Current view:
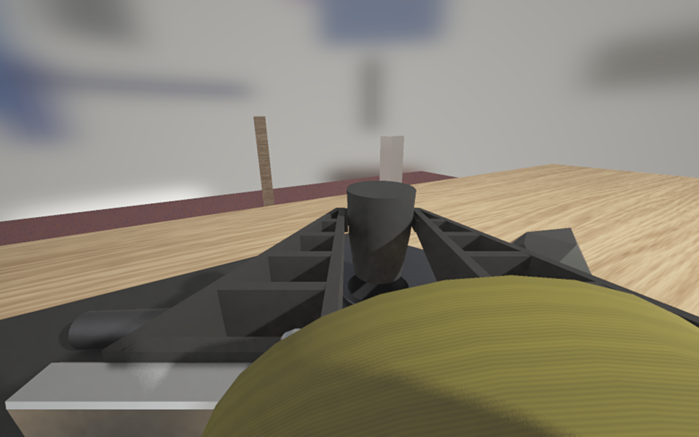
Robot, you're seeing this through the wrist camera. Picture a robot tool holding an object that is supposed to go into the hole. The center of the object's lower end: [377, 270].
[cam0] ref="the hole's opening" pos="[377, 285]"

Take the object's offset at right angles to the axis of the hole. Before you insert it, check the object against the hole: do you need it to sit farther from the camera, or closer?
Closer
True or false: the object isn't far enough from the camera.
False
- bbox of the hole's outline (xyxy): [347, 269, 408, 304]
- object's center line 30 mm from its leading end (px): [380, 203]
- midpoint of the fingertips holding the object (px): [377, 213]
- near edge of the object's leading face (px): [377, 283]
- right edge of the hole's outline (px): [408, 286]
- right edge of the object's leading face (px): [401, 271]
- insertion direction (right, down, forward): [0.01, 0.95, 0.32]
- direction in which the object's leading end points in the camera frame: [0.00, 0.93, 0.36]
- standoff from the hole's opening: 4.8 mm
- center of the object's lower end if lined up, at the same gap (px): [378, 275]
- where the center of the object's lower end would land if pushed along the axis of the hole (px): [377, 279]
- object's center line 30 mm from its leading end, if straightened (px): [379, 203]
